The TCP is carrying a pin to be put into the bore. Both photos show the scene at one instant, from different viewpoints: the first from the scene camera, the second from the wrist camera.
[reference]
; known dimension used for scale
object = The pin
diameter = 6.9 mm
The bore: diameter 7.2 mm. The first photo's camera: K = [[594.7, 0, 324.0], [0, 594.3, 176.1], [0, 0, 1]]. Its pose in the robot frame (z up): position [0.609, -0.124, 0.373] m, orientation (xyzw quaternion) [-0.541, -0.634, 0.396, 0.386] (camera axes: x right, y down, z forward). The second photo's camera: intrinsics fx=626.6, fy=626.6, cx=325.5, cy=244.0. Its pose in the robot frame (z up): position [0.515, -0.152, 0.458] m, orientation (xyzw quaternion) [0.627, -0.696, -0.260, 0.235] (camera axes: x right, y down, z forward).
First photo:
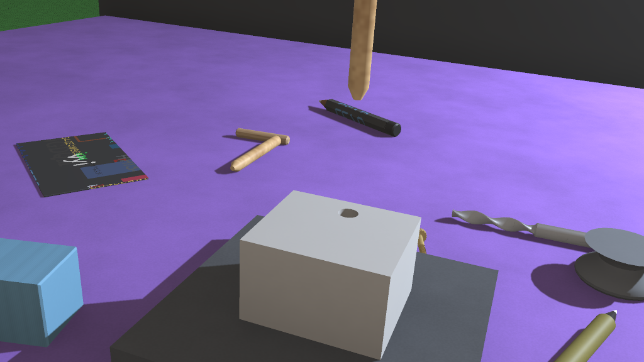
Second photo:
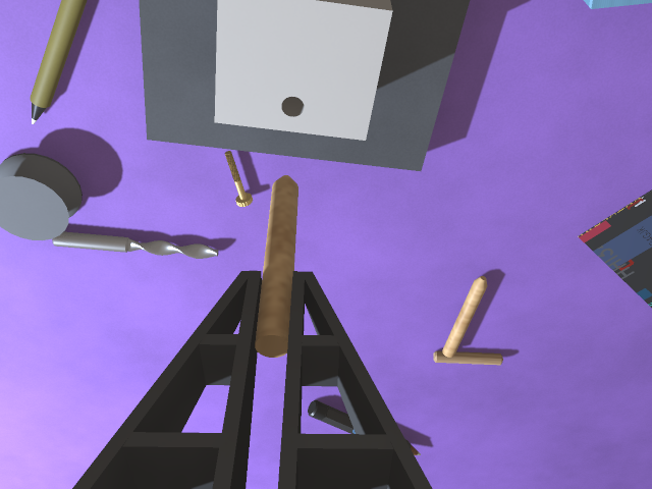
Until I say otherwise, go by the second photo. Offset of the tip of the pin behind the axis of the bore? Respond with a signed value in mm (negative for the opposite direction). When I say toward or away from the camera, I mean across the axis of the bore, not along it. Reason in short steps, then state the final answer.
The second photo: tip at x=286, y=179, bore at x=292, y=106
The first photo: tip at x=357, y=99, bore at x=348, y=213
Let g be the gap along the axis, d the offset away from the second photo's camera, and s the offset to the right in the second photo
s ≈ -0.2 mm
In the second photo it looks 18.9 mm out along the axis: 0.48 g + 0.88 d = 18.9
In the first photo it looks 37.2 mm out along the axis: 0.9 g + 0.43 d + 0.11 s = 37.2
Solving: g = 42.1 mm, d = -1.5 mm
So: -1.5

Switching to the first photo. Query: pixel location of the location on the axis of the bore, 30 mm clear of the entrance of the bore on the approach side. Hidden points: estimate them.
x=355, y=133

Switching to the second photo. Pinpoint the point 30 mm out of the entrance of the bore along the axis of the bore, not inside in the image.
x=288, y=159

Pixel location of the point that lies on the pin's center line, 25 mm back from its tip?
x=281, y=241

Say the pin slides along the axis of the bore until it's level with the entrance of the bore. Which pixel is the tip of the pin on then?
x=292, y=102

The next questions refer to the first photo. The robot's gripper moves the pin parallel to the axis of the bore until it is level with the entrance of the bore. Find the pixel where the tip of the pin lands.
x=347, y=215
